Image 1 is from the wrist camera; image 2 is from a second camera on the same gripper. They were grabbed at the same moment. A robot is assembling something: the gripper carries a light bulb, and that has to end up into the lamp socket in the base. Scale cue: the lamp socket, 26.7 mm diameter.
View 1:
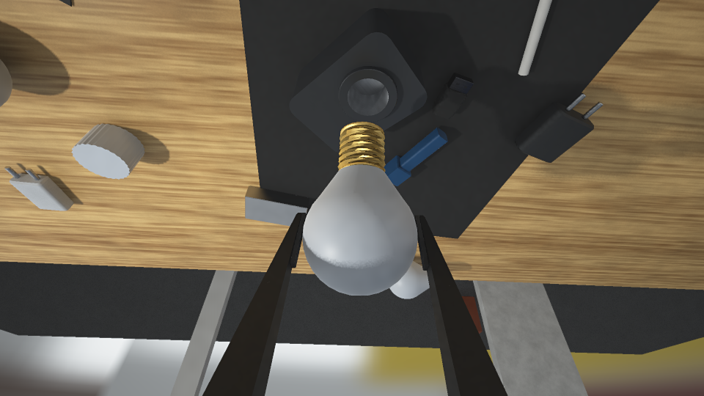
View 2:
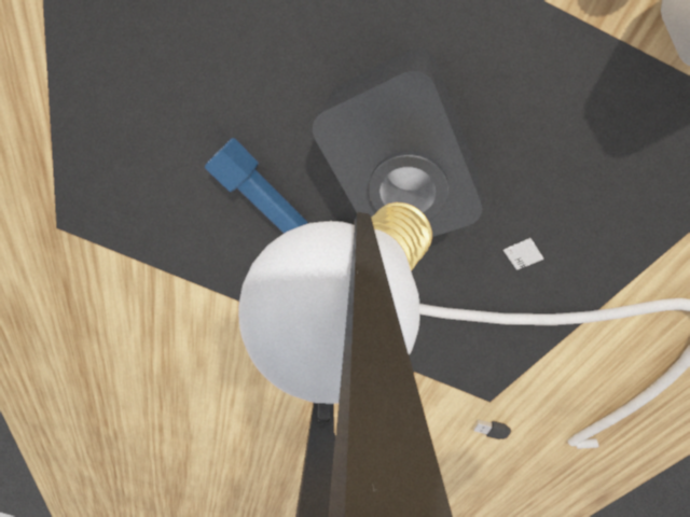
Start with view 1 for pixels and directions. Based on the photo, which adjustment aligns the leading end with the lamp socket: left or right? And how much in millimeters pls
Right, 3 mm
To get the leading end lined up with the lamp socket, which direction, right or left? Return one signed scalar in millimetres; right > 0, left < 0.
+3
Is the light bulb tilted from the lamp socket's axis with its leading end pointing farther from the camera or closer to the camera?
Closer
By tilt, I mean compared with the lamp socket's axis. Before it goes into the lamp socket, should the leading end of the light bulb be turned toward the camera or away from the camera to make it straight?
away
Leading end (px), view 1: (362, 133)
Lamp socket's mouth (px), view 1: (367, 98)
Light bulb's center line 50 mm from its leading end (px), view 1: (360, 218)
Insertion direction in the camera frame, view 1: [0.01, -0.76, 0.65]
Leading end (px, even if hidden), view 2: (403, 229)
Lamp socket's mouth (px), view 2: (407, 192)
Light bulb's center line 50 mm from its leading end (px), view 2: (343, 295)
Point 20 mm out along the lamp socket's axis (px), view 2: (404, 214)
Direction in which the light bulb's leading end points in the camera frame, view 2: [0.50, -0.48, 0.72]
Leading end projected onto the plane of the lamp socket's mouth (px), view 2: (409, 186)
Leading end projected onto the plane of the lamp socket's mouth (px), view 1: (363, 98)
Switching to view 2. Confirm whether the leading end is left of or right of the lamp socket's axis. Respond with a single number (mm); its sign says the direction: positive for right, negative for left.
0
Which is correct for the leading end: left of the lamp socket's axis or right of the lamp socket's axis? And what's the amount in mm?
0 mm
